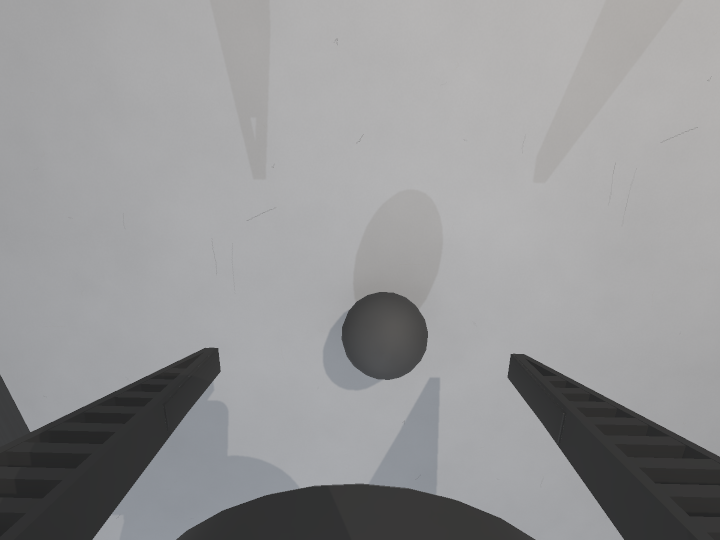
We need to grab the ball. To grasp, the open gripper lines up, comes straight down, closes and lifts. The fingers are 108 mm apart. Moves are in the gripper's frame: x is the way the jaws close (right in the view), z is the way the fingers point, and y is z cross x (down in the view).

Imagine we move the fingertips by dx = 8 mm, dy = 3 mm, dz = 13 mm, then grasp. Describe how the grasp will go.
It slips out of the fingers as they lift.

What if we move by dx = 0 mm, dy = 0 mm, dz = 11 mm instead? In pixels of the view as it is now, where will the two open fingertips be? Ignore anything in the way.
(231, 346) and (497, 351)
